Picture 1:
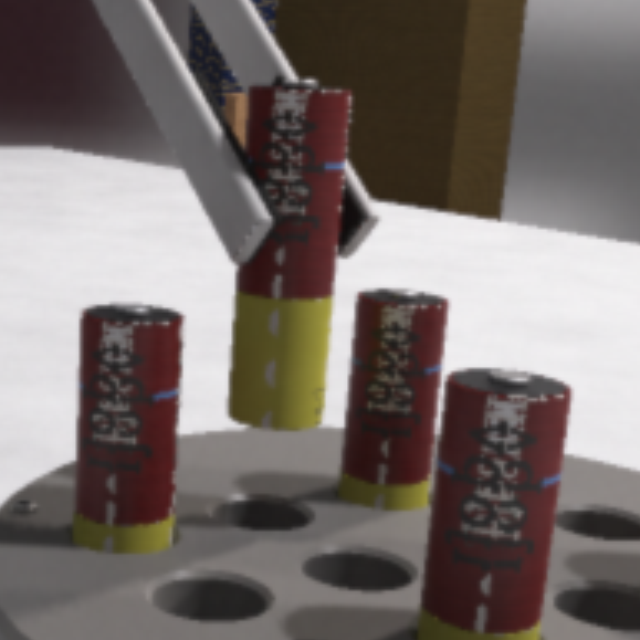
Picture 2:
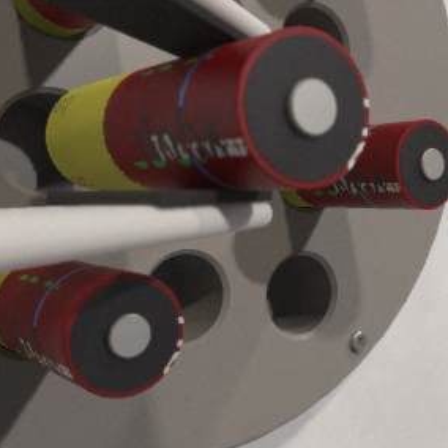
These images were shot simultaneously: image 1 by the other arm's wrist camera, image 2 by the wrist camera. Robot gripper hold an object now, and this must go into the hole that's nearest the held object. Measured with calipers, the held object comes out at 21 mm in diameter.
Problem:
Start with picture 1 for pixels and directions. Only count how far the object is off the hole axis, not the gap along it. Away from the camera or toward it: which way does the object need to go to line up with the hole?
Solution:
away
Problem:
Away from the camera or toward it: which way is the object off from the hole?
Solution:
toward
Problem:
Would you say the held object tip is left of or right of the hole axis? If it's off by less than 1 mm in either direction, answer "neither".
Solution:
Right
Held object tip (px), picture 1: (274, 418)
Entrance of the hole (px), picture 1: (260, 511)
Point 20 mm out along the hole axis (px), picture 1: (267, 425)
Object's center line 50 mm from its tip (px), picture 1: (292, 186)
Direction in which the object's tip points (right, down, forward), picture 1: [-0.05, 0.96, 0.27]
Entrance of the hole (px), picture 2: (50, 142)
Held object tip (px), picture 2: (100, 137)
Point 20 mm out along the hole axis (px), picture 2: (83, 137)
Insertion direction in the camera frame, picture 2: [-0.65, 0.02, 0.76]
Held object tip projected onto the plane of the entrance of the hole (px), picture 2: (61, 142)
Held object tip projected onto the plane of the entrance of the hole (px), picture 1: (267, 514)
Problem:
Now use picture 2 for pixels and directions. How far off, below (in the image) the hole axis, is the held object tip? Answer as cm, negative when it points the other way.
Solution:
0.04
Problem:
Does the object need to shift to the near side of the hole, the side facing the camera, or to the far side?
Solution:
near
